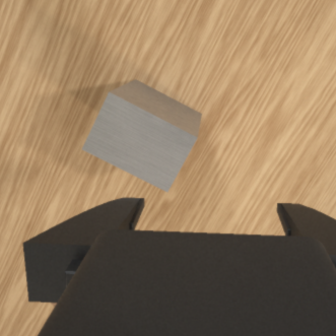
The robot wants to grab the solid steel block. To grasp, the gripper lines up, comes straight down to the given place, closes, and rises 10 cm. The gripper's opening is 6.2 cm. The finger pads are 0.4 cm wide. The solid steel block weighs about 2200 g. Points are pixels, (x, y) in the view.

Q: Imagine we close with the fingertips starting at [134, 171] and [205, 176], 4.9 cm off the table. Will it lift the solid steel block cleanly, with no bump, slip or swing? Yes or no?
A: No
